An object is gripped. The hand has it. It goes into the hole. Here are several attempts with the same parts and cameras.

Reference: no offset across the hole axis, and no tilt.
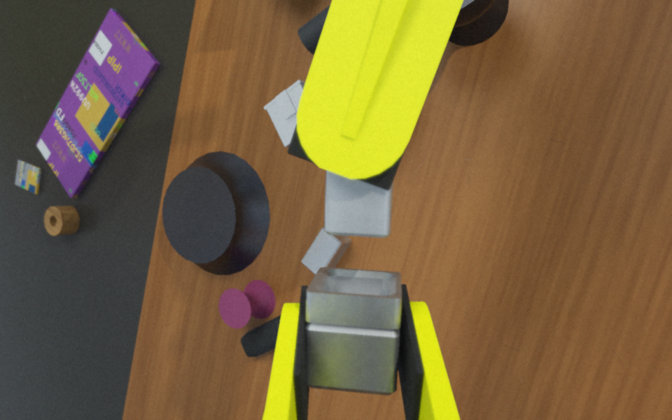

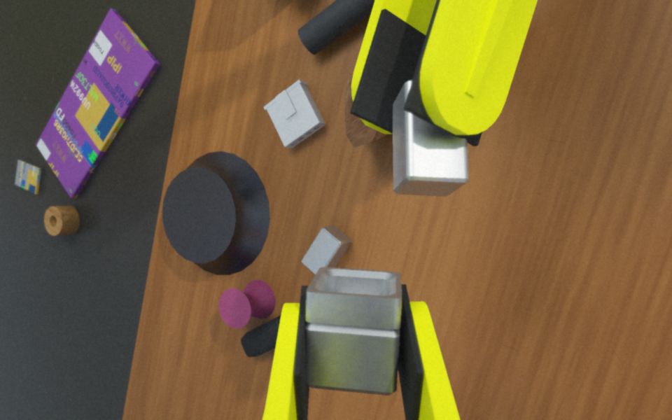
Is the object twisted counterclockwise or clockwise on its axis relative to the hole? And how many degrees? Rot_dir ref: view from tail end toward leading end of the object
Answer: 13 degrees counterclockwise
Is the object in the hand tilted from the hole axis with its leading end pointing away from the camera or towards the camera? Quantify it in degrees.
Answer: 21 degrees towards
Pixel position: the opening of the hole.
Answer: [356, 281]
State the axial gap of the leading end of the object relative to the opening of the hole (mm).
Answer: 23

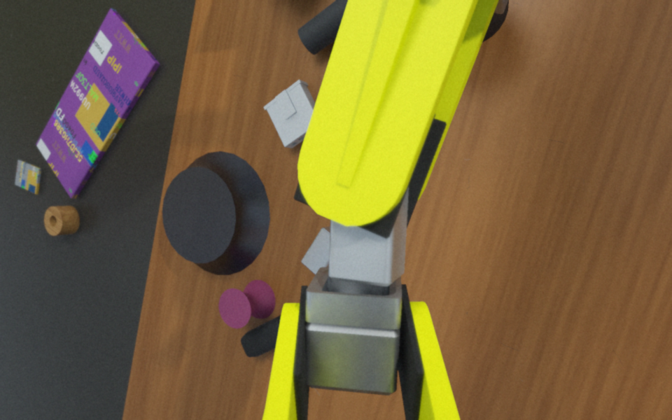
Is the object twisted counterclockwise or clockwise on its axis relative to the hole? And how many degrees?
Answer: 14 degrees clockwise
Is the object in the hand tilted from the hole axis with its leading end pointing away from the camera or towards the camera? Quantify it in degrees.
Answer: 4 degrees towards
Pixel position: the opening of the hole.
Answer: [356, 281]
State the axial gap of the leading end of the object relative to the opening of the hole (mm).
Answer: 2

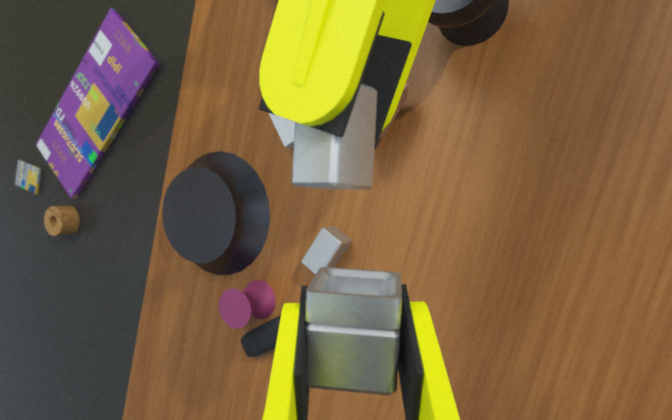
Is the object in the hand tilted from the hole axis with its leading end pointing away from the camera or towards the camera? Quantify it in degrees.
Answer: 8 degrees towards
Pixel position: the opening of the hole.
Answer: [356, 281]
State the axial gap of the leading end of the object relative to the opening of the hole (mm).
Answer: 22

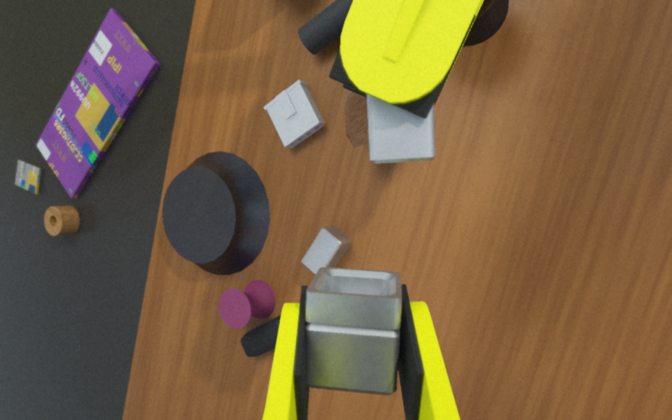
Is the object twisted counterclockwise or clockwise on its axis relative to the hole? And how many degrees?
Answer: 0 degrees
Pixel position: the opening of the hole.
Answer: [356, 281]
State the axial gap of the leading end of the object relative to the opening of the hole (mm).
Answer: 29

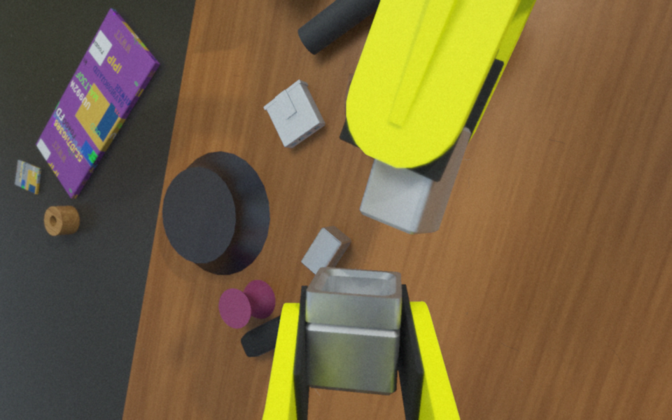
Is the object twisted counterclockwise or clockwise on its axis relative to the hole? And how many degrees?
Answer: 28 degrees clockwise
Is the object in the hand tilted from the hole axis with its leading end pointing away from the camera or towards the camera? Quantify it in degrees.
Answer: 1 degree away
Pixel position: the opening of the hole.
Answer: [356, 281]
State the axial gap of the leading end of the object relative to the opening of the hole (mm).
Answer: 15

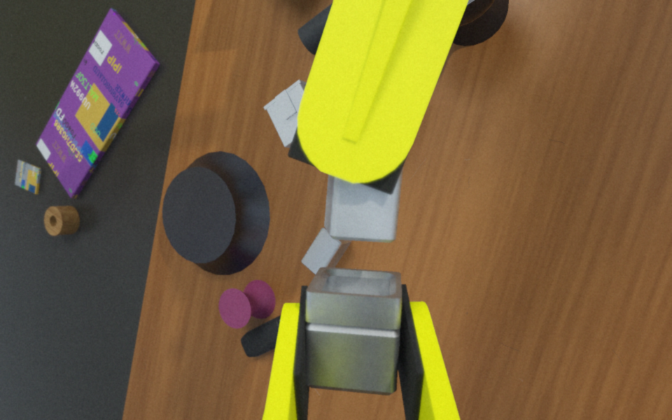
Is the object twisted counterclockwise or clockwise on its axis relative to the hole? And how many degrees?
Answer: 14 degrees counterclockwise
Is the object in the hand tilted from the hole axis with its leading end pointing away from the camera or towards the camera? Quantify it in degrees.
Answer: 2 degrees towards
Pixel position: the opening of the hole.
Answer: [356, 281]
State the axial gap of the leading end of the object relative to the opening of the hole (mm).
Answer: 12

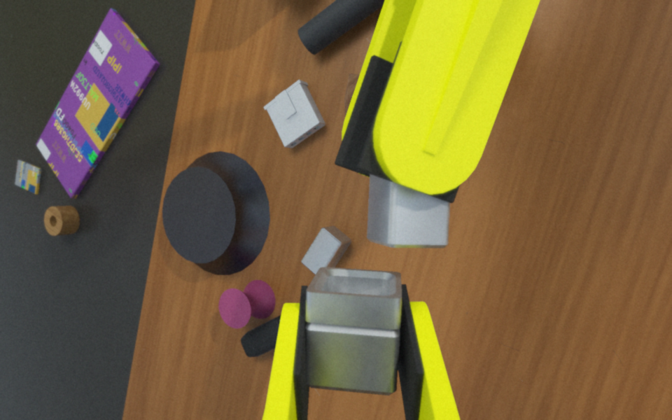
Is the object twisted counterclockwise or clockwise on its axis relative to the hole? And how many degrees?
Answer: 25 degrees counterclockwise
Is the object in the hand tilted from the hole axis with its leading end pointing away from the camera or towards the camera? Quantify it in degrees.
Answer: 7 degrees towards
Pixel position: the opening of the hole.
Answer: [356, 281]
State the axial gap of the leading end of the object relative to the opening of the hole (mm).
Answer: 10
